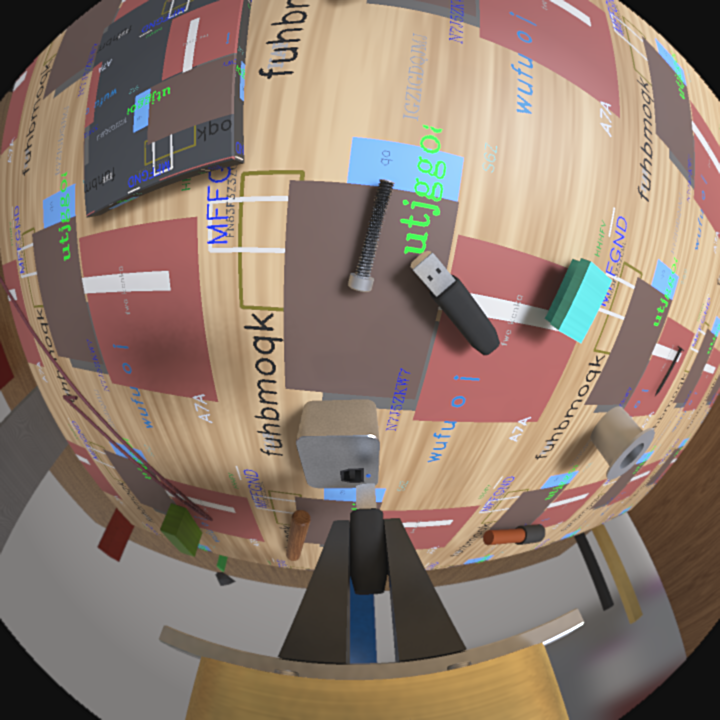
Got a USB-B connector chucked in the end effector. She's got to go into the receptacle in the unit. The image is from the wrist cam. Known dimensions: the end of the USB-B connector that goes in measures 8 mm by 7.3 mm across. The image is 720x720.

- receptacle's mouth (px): (352, 475)
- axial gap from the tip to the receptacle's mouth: 8 mm
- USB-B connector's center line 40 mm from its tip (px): (369, 586)
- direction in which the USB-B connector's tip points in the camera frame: [-0.02, -0.50, 0.87]
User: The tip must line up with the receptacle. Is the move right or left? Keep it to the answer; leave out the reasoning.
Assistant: left
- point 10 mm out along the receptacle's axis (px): (352, 495)
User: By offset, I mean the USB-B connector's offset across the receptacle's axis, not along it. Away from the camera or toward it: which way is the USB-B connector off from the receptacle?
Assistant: toward
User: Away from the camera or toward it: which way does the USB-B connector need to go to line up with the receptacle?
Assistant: away
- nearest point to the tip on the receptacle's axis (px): (352, 491)
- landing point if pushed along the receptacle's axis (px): (365, 473)
